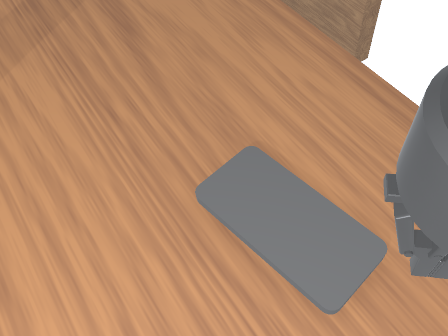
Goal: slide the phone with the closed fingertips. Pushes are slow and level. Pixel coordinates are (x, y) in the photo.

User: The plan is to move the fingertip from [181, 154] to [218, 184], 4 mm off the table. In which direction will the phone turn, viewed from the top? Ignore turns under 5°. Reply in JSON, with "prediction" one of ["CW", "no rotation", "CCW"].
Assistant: {"prediction": "no rotation"}
